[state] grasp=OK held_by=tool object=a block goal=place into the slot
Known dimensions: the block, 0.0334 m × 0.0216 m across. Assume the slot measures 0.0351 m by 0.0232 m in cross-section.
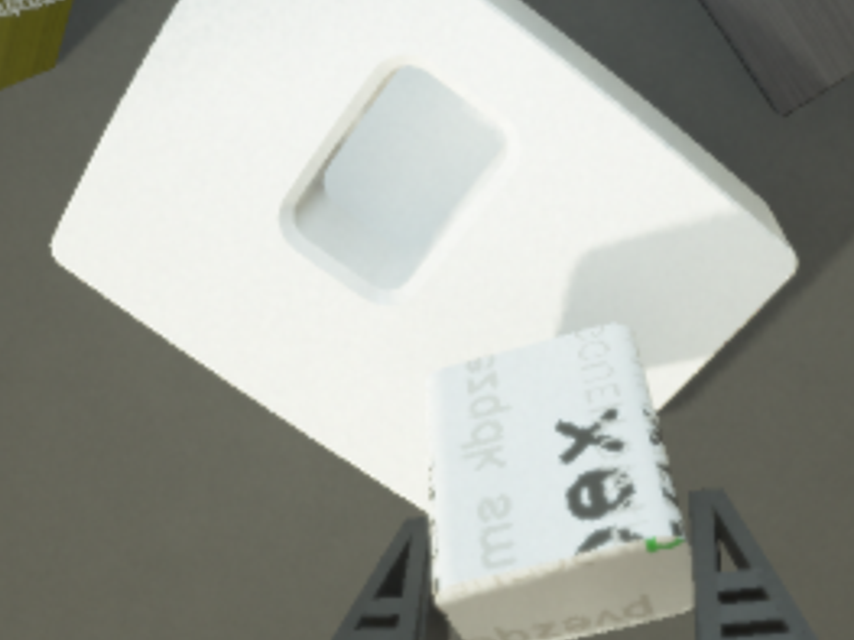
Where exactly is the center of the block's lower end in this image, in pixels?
(540, 392)

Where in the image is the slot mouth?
(394, 185)

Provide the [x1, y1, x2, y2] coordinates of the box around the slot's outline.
[279, 54, 520, 305]

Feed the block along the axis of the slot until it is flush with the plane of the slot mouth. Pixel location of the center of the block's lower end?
(544, 356)

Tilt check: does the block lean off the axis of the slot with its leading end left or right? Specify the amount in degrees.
Left, 14°

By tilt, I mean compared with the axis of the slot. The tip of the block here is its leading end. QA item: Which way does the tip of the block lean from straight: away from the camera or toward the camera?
The tip leans 15° toward the camera.

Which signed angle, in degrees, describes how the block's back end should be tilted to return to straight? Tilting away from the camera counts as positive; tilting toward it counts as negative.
-15°

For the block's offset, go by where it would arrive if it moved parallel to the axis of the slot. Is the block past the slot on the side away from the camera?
Yes

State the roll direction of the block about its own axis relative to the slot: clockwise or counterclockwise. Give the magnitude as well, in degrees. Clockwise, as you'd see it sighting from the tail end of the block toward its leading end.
Clockwise, 37°

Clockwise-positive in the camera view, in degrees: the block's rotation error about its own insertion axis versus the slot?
37°
